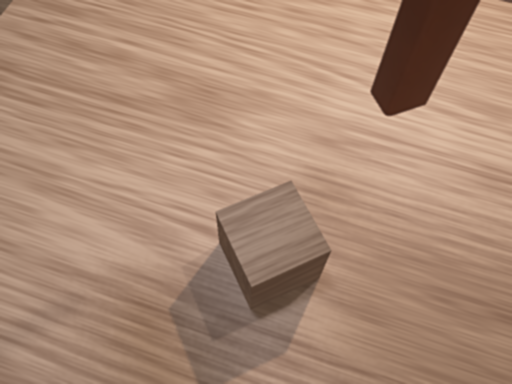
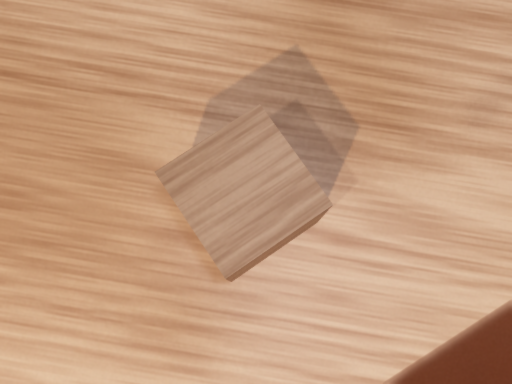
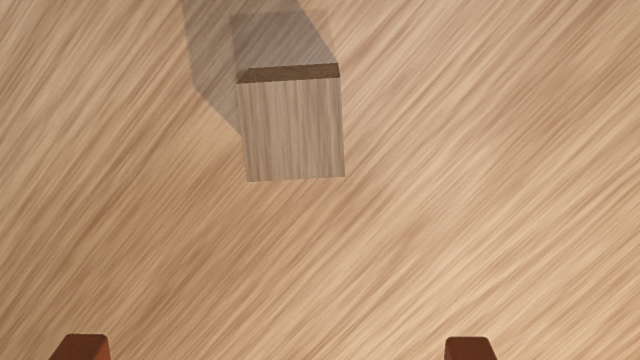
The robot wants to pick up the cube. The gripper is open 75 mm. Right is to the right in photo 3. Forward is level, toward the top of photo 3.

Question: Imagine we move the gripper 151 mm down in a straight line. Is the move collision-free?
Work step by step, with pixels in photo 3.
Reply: Path of the gripper's tip: (277, 354) to (302, 157)
Height above the table: 207 mm to 56 mm
Nothing is in the way.
Answer: Yes
